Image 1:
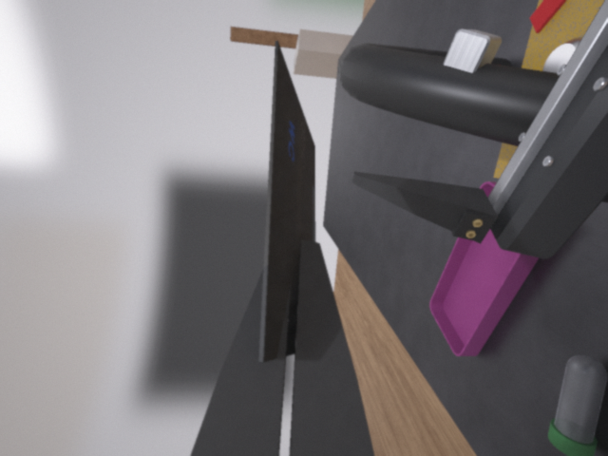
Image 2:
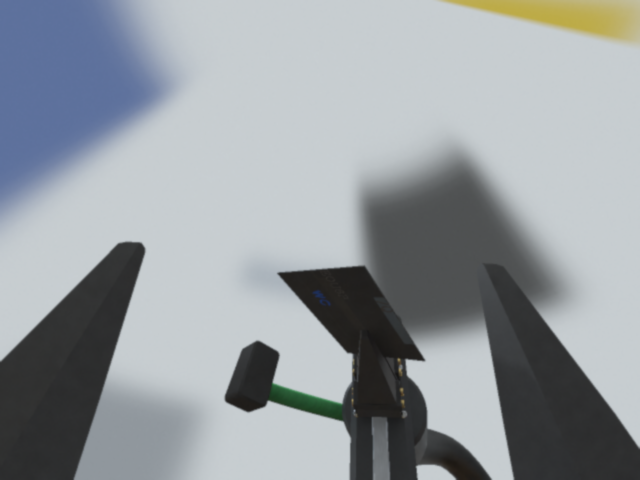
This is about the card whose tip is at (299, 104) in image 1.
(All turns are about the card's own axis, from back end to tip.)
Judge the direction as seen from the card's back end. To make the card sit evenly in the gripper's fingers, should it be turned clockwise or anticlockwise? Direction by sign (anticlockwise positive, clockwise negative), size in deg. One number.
-16
